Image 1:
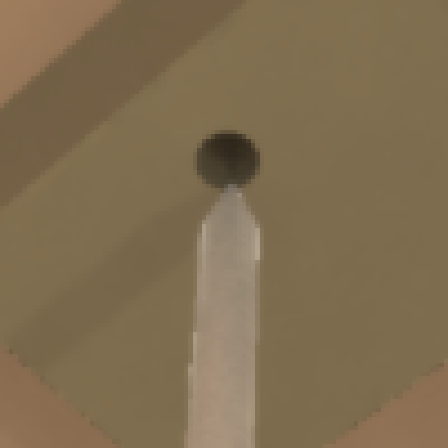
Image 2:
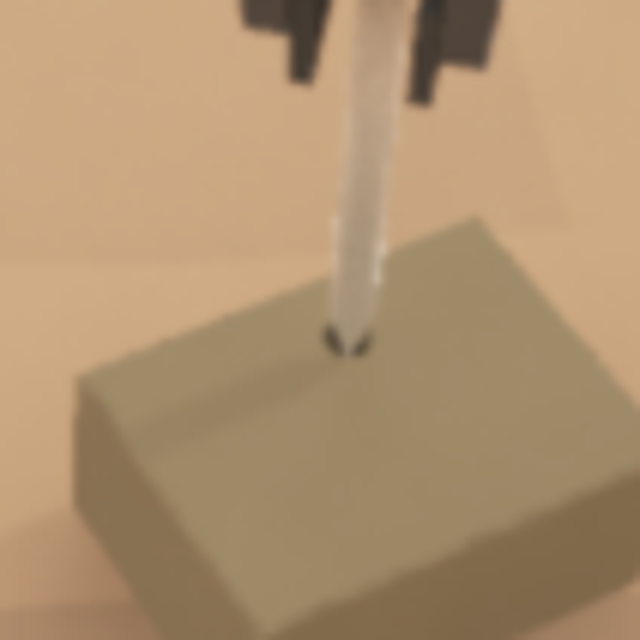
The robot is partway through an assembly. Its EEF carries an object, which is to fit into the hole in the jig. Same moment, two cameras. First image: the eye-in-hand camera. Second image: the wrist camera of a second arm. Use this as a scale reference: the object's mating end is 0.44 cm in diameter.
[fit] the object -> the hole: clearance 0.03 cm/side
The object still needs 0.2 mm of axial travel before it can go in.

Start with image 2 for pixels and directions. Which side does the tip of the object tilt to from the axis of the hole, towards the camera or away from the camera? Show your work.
If it were straight, the object would be seen about 42° from end-on
It's seen about 40° from end-on
Its tail end leans 42 - 40 = 2° towards the camera, so its tip points away from the camera
=> Away
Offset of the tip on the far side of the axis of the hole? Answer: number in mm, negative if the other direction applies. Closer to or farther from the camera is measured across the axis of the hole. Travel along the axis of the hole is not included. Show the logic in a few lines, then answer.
Image 2: tip at (348, 353), hole at (348, 337)
Image 1: tip at (232, 186), hole at (227, 161)
Let g be the gap along the axis, d the offset away from image 2's camera, and s the offset to the right in image 2
s ≈ 0.2 mm
In image 2 it looks -1.5 mm out along the axis: 0.67 g + 0.75 d = -1.5
In image 1 it looks 1.9 mm out along the axis: 0.48 g - 0.88 d - 0.06 s = 1.9
Solving: g = 0.1 mm, d = -2.1 mm
=> -2.1
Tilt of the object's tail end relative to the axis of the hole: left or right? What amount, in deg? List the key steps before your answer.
Tip at (348, 353)
30 mm back along its center line: (369, 132)
If it were straight, that would be at (381, 126)
The difference has a component of 11.5 px left
At about 11.51 px/mm, that's 11.5 / 11.51 = 1.0 mm
Its tail end leans asin(1.0 / 30) = 2° that way, so its tip points right
=> Left, 2°
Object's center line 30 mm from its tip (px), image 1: (220, 422)
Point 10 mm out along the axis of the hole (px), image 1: (227, 227)
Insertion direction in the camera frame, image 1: [0.00, -0.63, 0.77]
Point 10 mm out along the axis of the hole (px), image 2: (358, 267)
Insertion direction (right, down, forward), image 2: [-0.01, 0.58, 0.82]
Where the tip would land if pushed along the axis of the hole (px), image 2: (348, 354)
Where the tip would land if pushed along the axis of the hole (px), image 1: (232, 185)
